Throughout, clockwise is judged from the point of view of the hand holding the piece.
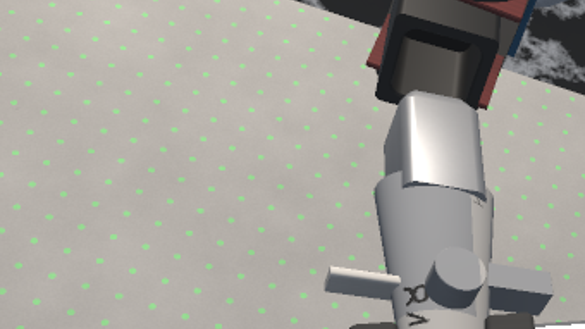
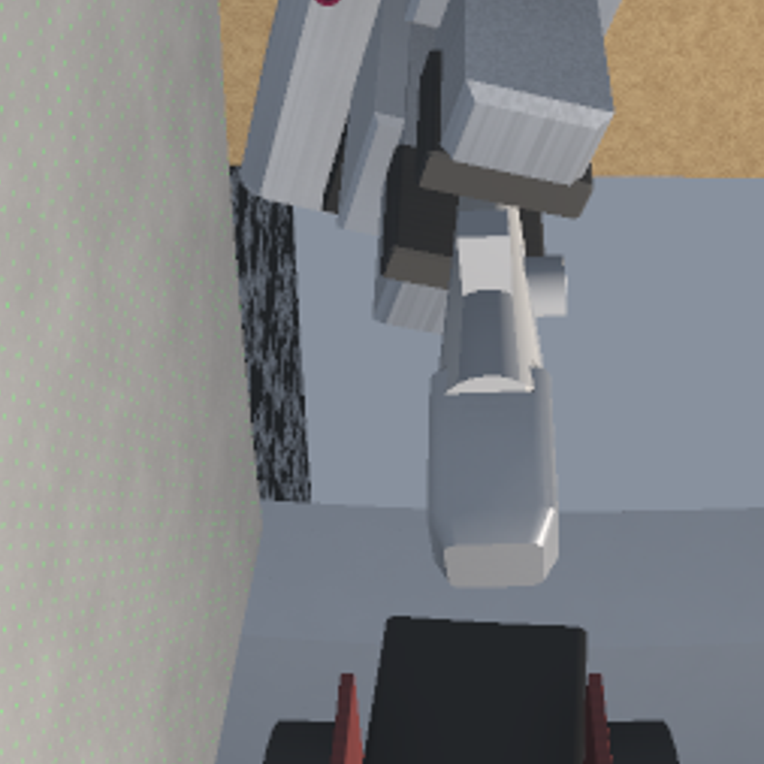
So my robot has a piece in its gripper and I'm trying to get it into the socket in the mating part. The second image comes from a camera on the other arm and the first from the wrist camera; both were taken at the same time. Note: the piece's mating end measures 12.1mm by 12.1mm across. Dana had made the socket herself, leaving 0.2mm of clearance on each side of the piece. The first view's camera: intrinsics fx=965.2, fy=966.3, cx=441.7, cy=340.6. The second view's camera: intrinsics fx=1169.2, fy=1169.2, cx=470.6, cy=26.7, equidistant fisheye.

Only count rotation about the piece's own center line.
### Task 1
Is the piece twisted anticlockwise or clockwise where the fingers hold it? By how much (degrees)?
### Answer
Clockwise, 20°
